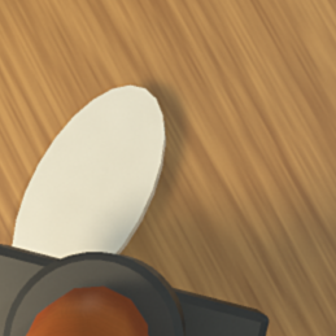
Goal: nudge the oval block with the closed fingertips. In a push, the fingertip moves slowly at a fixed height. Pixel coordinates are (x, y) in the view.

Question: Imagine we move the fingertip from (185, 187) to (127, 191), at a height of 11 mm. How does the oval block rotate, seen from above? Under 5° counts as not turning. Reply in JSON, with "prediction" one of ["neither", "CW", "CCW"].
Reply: {"prediction": "neither"}

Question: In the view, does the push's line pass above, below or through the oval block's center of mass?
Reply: Through it

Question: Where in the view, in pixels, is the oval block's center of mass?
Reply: (91, 192)

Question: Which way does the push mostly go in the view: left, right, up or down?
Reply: left
